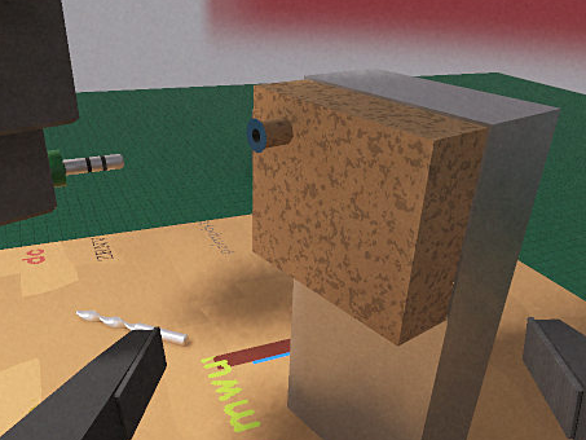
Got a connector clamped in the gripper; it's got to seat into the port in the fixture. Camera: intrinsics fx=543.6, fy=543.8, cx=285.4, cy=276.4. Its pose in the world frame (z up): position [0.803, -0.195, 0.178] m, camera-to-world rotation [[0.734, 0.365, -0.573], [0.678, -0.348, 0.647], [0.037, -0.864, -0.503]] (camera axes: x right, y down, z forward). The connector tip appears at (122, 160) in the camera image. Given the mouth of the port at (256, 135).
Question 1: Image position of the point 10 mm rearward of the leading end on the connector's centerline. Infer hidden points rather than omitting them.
(80, 165)
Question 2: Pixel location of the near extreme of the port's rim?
(260, 135)
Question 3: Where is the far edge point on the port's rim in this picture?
(252, 136)
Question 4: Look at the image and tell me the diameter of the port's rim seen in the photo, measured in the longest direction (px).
14 px
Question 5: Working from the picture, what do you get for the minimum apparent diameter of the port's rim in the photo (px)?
8 px
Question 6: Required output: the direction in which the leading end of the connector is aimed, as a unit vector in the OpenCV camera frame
[0.89, -0.21, 0.41]
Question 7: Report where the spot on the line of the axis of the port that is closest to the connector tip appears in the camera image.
(124, 159)
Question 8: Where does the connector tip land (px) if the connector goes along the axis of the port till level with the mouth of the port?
(254, 137)
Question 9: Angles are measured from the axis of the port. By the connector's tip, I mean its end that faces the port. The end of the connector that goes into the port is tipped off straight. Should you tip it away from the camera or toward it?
away
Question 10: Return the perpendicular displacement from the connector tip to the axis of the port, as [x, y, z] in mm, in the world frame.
[1.0, -0.1, 0.6]
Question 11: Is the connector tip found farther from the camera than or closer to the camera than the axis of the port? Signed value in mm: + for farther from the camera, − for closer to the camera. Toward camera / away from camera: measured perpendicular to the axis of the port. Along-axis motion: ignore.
+1
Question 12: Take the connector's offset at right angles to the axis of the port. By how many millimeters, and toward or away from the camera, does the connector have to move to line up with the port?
1 mm toward the camera.
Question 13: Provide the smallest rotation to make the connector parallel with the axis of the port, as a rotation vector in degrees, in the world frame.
[0, 0, 12]
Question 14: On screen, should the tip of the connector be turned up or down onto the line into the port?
up
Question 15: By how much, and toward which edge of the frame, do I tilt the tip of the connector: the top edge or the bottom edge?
3.5° toward the top edge
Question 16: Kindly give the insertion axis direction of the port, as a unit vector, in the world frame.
[0.15, 0.99, 0.00]
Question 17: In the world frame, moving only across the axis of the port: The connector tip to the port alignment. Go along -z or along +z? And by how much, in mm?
+z, 1 mm
